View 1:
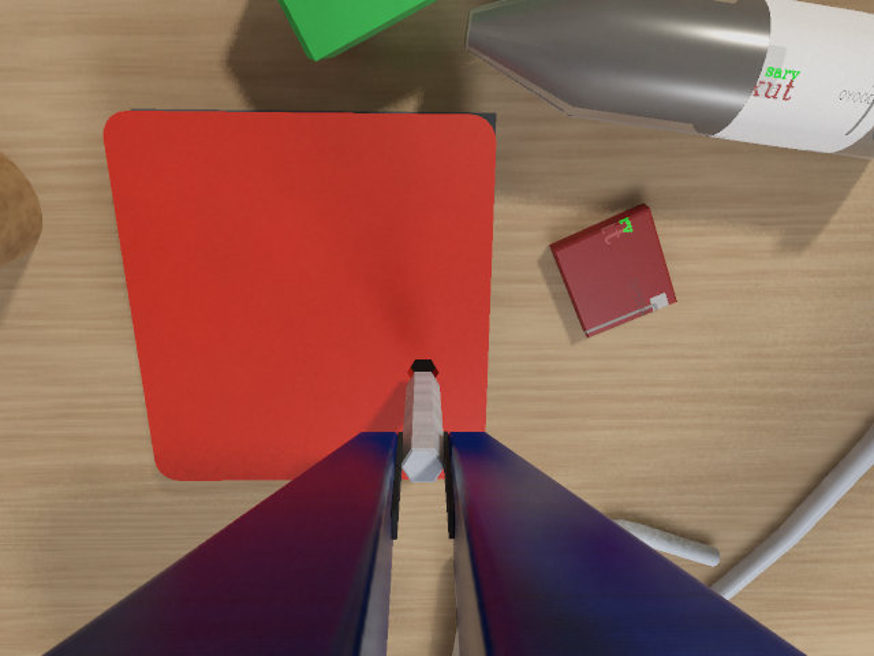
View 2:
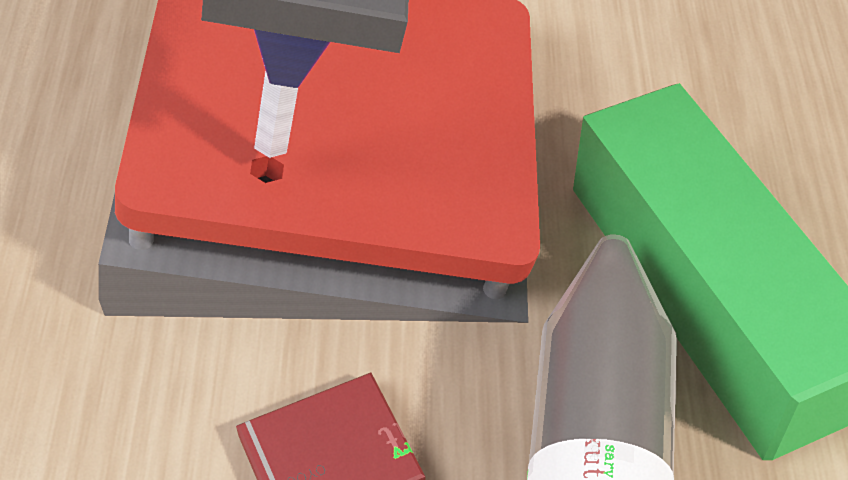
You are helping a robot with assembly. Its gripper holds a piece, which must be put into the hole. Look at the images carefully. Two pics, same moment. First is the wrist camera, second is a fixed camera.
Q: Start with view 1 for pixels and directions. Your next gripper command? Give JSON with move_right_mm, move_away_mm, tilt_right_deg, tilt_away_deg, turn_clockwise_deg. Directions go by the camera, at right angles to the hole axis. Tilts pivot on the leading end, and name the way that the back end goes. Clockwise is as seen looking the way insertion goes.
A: {"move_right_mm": 0.0, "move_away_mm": 0.0, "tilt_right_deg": 0, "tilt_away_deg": 0, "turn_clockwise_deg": 0}
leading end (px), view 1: [423, 384]
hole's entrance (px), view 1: [423, 372]
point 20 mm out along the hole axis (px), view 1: [423, 408]
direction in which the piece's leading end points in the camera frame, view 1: [-0.02, -0.29, 0.96]
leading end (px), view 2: [271, 145]
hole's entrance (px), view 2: [267, 169]
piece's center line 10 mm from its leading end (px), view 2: [276, 111]
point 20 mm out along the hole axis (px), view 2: [278, 102]
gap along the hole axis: 7.5 mm
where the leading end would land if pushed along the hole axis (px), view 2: [267, 169]
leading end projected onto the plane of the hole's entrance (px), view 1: [423, 372]
